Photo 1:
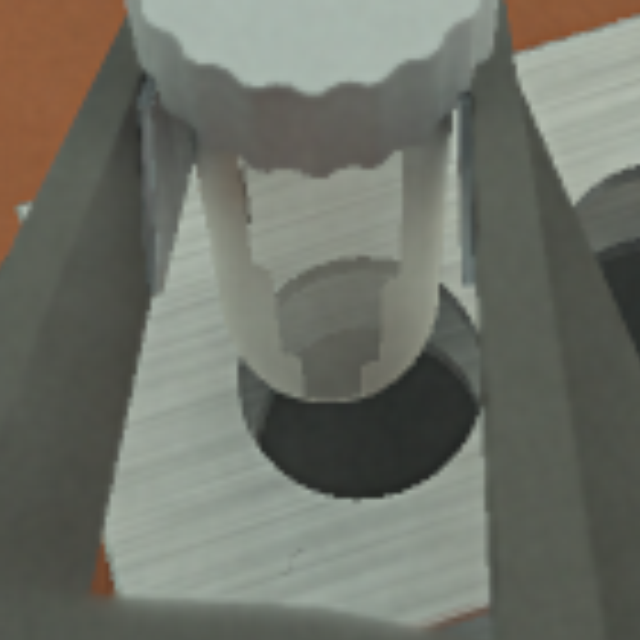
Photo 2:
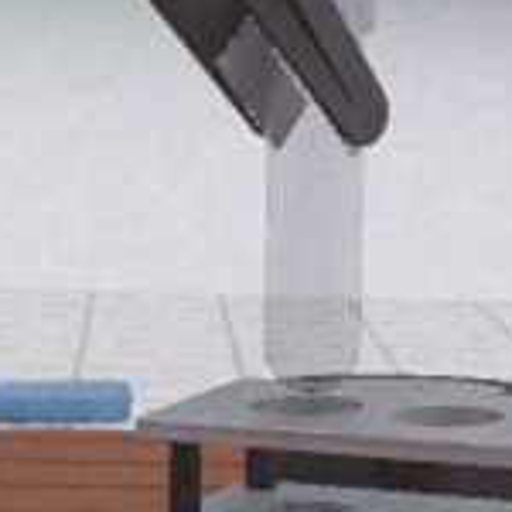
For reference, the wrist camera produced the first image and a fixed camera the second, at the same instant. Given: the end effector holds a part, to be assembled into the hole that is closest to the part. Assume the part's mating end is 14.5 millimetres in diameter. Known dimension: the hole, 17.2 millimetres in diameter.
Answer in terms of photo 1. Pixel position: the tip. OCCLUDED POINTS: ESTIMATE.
[331, 322]
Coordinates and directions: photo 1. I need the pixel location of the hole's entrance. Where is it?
[361, 375]
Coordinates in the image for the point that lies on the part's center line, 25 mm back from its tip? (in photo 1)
[325, 202]
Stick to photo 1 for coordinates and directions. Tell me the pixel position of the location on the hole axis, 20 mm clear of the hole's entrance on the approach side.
[347, 280]
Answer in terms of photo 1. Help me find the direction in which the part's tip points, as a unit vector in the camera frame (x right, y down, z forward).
[-0.02, 0.45, 0.89]
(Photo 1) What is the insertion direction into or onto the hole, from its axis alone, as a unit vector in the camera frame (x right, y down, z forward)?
[0.02, 0.47, 0.88]
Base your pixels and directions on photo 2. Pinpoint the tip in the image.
[311, 391]
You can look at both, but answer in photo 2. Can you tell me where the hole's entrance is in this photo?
[306, 405]
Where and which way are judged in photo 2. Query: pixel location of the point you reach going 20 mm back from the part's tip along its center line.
[313, 258]
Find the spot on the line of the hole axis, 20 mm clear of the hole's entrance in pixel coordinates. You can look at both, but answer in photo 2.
[306, 271]
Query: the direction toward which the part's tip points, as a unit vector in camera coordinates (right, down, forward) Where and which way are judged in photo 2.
[-0.02, 1.00, 0.04]
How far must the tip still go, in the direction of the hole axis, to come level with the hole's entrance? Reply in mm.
1.4 mm
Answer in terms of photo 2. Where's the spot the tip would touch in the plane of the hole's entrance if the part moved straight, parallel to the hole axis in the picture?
[311, 401]
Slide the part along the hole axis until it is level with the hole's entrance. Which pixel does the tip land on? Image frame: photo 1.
[332, 329]
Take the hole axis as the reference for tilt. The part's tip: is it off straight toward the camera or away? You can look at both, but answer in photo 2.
Away, by 2°.
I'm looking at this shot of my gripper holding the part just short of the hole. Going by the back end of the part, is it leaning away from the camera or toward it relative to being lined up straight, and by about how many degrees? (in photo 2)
Toward the camera, 2°
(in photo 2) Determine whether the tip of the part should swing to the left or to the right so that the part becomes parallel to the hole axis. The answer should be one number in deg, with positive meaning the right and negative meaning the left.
1
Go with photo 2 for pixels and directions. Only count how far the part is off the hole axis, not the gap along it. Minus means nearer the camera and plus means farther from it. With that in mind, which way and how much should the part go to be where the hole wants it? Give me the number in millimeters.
-3.8 mm
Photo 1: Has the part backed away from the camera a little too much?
Yes
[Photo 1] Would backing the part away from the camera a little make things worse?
Yes
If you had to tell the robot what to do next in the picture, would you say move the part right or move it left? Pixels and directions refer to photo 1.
I'd say move it right.
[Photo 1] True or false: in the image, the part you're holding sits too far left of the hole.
True
